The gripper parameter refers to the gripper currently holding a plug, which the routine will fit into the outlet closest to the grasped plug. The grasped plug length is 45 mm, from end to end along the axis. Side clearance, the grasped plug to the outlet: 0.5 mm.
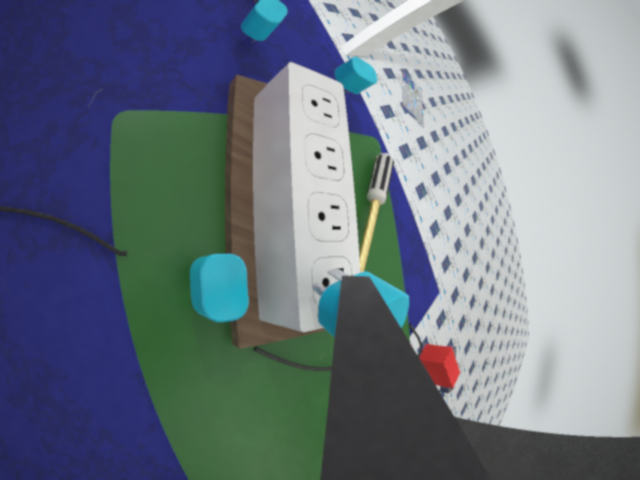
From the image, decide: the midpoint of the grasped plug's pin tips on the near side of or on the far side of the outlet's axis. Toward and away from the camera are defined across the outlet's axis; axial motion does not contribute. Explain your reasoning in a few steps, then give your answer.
Leading end at (323, 283), outlet at (333, 281)
Gap along the axis ≈ 5.5 mm
Pushed straight in, it lands at (317, 282)
Its miss has a component of 16.0 px to the near side
Scale that way ≈ 1.35 px/mm
Offset = 16.0 / 1.35 = 11.9 mm
Answer: Near side
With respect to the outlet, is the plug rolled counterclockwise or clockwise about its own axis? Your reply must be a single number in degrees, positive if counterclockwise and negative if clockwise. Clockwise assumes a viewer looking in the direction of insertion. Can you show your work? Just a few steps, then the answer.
Across its leading end, its midline runs from (311, 287) to (335, 278)
Matched to the outlet, that would run from (311, 284) to (335, 281)
So it's rolled about 13° counterclockwise
Answer: 13
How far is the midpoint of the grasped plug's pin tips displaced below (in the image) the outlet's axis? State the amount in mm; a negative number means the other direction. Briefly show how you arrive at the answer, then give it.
Leading end at (323, 283), outlet at (333, 281)
Gap along the axis ≈ 5.5 mm
Pushed straight in, it lands at (317, 282)
Its miss has a component of 1.7 px toward the bottom of the picture
Scale that way ≈ 1.75 px/mm
Offset = 1.7 / 1.75 = 1.0 mm
Answer: 1.0
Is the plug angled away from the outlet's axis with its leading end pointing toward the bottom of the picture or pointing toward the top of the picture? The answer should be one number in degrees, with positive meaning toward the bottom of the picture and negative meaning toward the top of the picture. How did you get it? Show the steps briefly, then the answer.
Leading end at (323, 283)
10 mm back along its center line: (335, 291)
If it were straight, that would be at (336, 283)
The difference has a component of 8.2 px toward the bottom of the picture
At about 1.93 px/mm, that's 8.2 / 1.93 = 4.2 mm
Its tail end leans asin(4.2 / 10) = 25° that way, so its leading end points toward the top of the picture
Answer: -25
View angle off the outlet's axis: 41 deg
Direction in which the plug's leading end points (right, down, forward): [-0.59, -0.33, 0.74]
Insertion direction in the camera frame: [-0.63, 0.11, 0.77]
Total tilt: 25 deg
